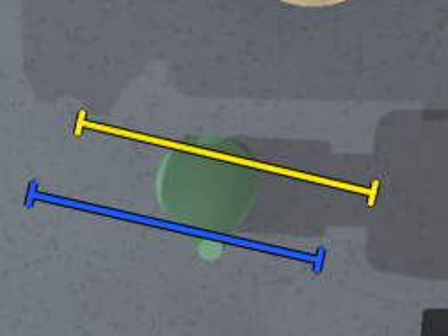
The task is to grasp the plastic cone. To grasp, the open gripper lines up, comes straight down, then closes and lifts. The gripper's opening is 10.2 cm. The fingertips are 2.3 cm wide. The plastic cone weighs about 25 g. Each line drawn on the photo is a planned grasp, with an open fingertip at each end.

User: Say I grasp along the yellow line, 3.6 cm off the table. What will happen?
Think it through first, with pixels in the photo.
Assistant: Open fingertips: (80, 122) and (373, 193)
Way in: clear.
Between the pads: nothing. They close 0.4 cm to the side of it.
Answer: The fingers miss it, and close on air.
